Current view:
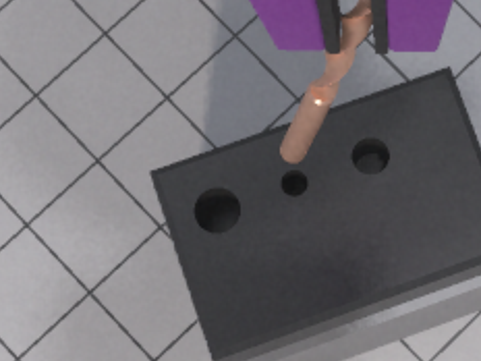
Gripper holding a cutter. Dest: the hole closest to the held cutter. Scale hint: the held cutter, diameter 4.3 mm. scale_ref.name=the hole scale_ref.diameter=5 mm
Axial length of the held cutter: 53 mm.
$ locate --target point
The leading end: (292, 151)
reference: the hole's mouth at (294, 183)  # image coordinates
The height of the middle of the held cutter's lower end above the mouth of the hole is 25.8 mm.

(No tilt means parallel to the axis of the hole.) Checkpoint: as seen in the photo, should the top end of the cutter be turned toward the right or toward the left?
left

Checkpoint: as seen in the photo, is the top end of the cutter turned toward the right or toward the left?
right

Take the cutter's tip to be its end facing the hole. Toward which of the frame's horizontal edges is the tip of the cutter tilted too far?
Toward the bottom edge

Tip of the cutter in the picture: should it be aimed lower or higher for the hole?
higher
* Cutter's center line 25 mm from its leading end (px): (323, 87)
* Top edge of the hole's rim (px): (294, 169)
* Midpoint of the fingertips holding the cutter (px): (357, 34)
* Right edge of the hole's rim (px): (307, 183)
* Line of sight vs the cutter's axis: 25°
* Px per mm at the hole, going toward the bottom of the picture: 5.4
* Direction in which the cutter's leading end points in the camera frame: [-0.27, 0.35, 0.90]
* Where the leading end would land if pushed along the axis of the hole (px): (304, 182)
